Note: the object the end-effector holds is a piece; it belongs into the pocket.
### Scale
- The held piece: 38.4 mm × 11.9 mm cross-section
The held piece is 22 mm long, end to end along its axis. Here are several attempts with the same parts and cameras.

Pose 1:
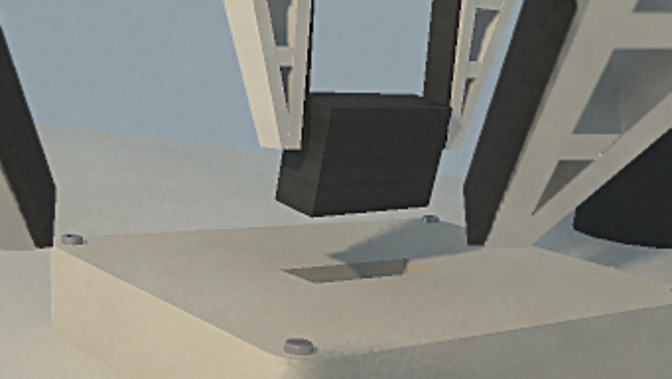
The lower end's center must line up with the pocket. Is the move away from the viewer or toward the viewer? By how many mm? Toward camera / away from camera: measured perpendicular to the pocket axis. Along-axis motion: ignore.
toward, 2 mm
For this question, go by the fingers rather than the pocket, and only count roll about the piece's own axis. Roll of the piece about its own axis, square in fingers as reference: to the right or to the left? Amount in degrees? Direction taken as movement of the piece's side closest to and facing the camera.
right, 5 deg
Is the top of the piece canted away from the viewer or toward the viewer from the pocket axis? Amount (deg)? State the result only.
toward, 5 deg
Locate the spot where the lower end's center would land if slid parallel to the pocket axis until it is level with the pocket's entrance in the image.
(347, 266)

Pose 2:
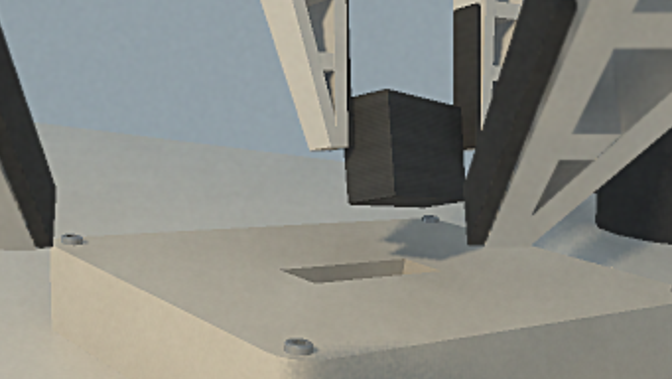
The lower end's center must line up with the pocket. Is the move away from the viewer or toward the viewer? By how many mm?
toward, 15 mm
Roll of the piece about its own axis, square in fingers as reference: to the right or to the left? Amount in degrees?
right, 19 deg
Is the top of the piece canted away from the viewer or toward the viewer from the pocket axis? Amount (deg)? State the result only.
away, 13 deg
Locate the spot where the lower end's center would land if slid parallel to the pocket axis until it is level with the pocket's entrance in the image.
(401, 261)

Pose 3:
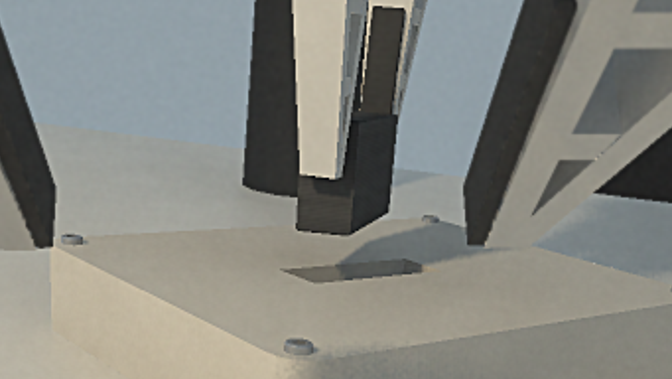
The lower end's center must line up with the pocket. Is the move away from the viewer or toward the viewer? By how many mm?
toward, 1 mm
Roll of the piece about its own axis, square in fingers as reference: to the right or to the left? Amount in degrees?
0 deg
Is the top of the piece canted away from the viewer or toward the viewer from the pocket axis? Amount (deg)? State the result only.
away, 1 deg
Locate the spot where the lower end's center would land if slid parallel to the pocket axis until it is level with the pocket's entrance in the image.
(340, 266)

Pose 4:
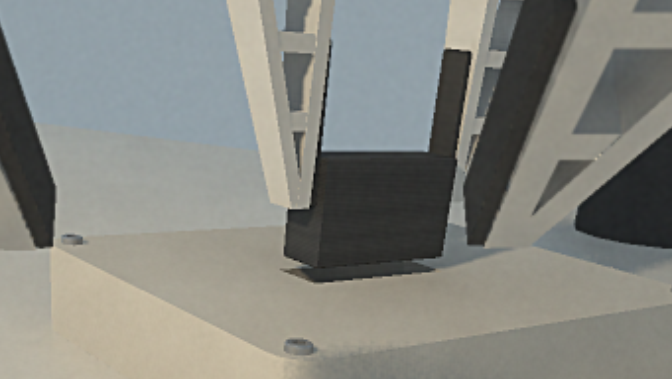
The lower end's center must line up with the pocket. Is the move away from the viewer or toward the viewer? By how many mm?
0 mm
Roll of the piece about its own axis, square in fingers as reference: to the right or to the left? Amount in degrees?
0 deg
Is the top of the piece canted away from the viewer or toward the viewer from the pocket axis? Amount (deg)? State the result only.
0 deg
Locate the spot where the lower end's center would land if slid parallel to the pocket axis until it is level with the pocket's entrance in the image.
(363, 270)

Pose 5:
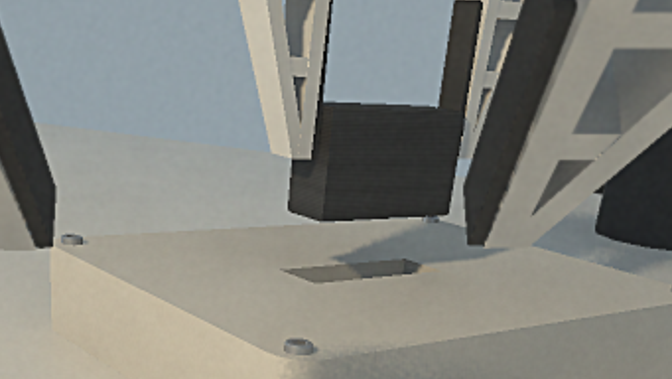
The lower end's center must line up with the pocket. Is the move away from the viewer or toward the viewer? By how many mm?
0 mm
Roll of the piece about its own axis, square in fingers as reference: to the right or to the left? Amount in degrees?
right, 2 deg
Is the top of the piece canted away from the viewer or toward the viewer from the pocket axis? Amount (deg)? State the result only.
0 deg
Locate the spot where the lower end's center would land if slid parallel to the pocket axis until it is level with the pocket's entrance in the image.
(363, 270)

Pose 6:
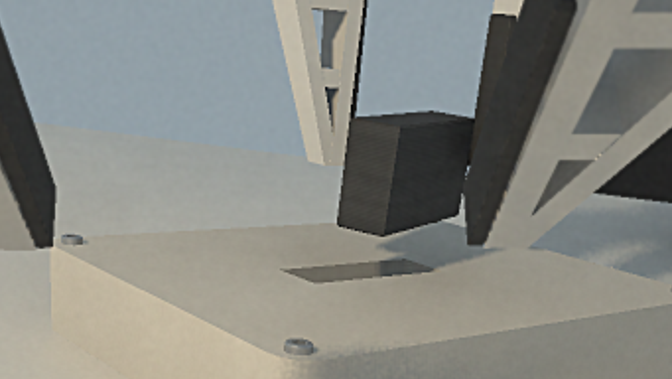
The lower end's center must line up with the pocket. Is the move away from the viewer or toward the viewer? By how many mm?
toward, 7 mm
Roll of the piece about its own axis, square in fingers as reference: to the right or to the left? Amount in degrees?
right, 29 deg
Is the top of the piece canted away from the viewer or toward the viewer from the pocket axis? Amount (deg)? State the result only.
toward, 2 deg
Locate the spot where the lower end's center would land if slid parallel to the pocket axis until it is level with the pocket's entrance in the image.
(393, 267)

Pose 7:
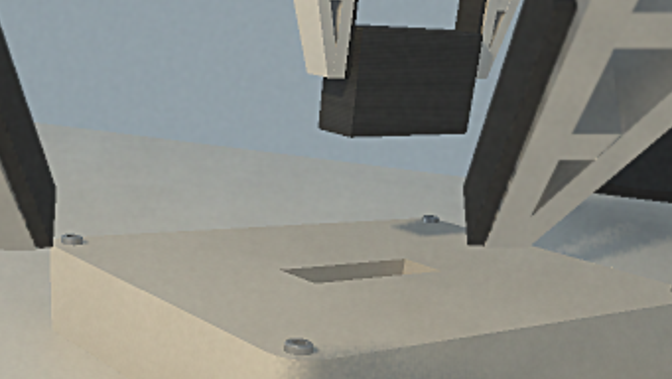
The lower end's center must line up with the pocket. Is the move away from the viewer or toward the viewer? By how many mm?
toward, 27 mm
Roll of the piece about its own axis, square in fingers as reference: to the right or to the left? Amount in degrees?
0 deg
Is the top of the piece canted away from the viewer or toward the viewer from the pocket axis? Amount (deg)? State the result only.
toward, 3 deg
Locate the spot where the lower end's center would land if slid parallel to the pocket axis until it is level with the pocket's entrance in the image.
(378, 248)

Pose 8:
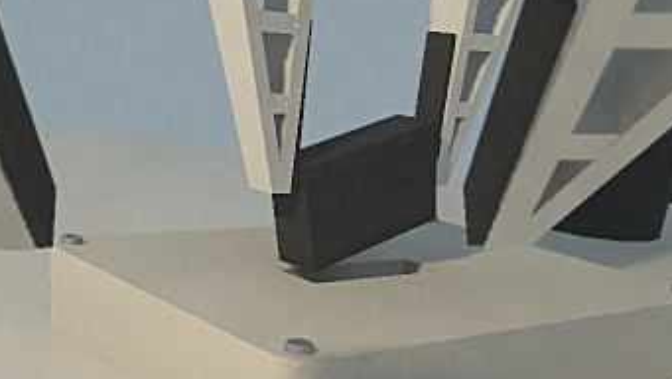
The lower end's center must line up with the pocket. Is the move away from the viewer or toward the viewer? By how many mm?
toward, 2 mm
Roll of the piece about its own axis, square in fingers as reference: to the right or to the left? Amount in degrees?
left, 1 deg
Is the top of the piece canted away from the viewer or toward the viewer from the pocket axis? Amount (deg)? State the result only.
toward, 10 deg
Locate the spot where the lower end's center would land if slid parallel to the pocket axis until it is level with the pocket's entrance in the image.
(356, 268)
